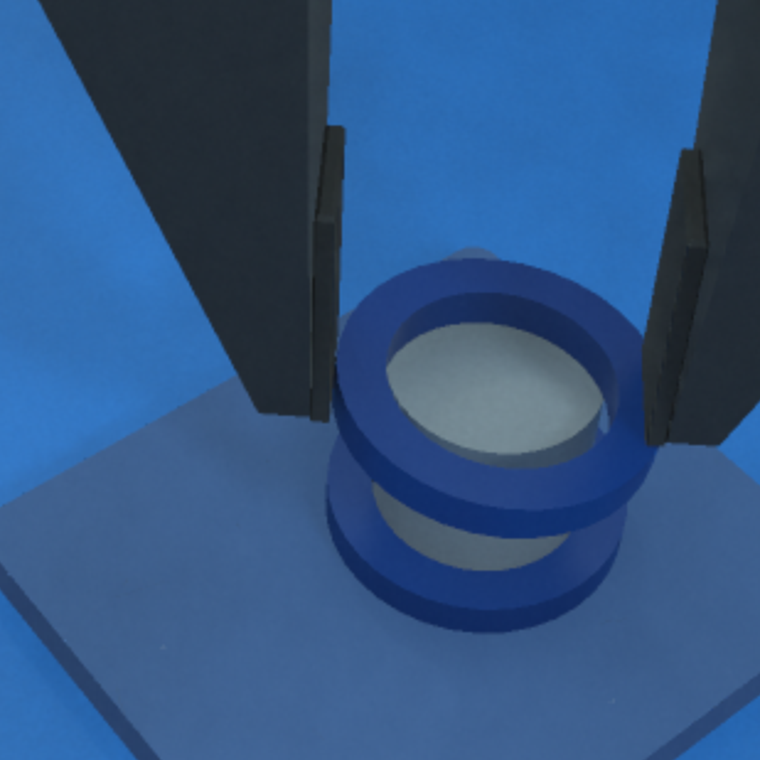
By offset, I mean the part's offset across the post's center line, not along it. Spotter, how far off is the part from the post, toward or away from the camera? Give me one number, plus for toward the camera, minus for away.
+7 mm
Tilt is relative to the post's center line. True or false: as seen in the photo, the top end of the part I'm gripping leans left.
False
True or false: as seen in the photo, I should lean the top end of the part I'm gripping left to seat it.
True
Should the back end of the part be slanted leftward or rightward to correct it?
It should be slanted leftward.
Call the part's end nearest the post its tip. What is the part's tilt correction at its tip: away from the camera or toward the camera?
The tip needs 2° away from the camera.
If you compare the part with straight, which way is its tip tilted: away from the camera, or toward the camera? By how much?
Toward the camera, 2 degrees
